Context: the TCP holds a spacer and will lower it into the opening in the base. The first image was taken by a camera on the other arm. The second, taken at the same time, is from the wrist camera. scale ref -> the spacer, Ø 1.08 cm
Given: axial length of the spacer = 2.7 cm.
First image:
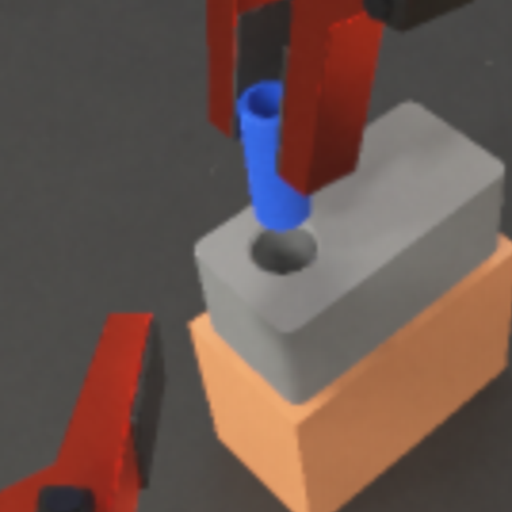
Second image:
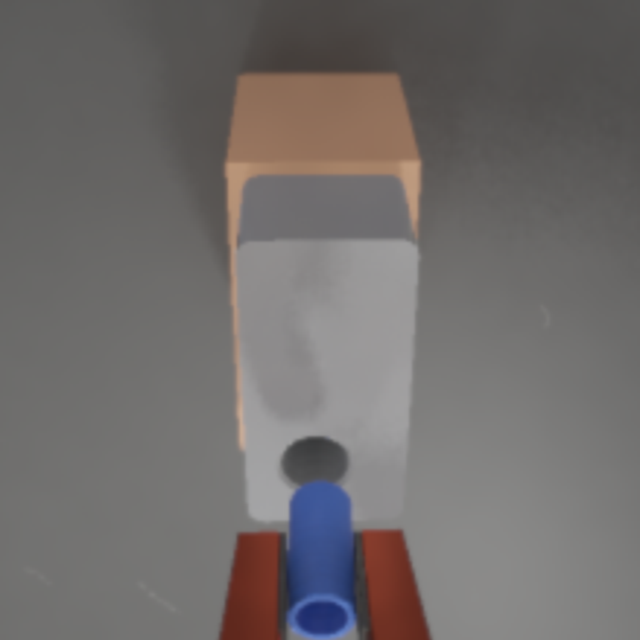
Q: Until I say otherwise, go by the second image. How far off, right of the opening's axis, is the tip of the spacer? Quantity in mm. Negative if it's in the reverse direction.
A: 0.7
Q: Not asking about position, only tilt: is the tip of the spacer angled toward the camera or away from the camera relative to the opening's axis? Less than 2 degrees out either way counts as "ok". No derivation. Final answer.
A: ok
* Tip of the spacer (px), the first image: (283, 208)
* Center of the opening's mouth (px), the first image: (284, 246)
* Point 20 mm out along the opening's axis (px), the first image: (275, 175)
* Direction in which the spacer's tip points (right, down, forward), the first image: [0.03, 0.69, 0.73]
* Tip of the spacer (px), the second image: (320, 505)
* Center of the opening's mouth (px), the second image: (315, 465)
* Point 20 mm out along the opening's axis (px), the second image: (317, 541)
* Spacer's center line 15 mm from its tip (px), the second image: (321, 565)
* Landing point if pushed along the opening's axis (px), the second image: (319, 464)
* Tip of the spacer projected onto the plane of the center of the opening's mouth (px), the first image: (287, 247)
